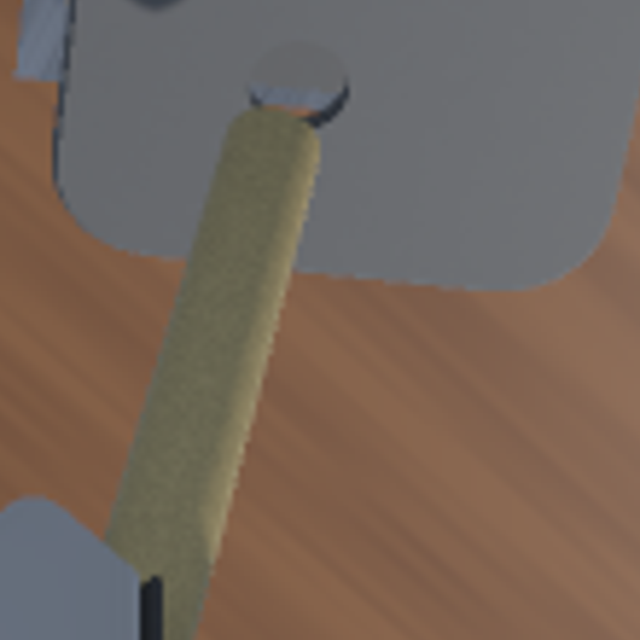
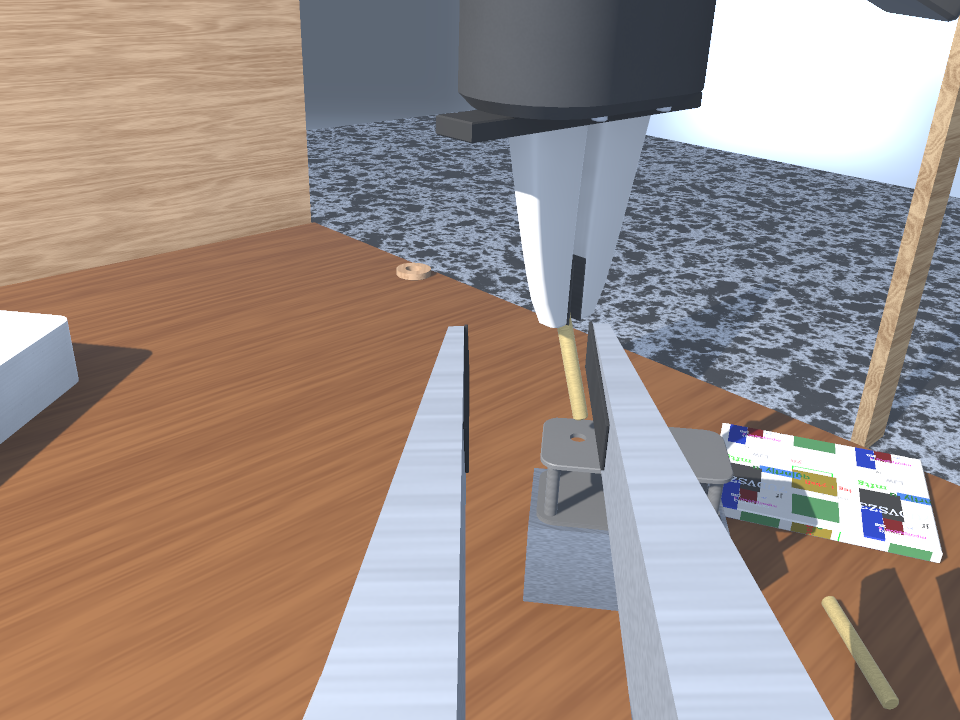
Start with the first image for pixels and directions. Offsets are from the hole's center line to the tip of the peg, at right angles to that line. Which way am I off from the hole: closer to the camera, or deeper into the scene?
Closer to the camera.

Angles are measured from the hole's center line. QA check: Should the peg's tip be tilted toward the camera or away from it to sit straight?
The tip should be tilted 11.9° away from the camera.

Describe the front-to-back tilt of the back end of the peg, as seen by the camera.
Leaning away from the camera

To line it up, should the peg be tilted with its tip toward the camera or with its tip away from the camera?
Tilt it 11.9° with its tip away from the camera.

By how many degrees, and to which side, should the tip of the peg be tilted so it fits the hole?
13.8° to the left

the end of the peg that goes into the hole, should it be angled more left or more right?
left

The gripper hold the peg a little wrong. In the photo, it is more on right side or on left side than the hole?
Left side
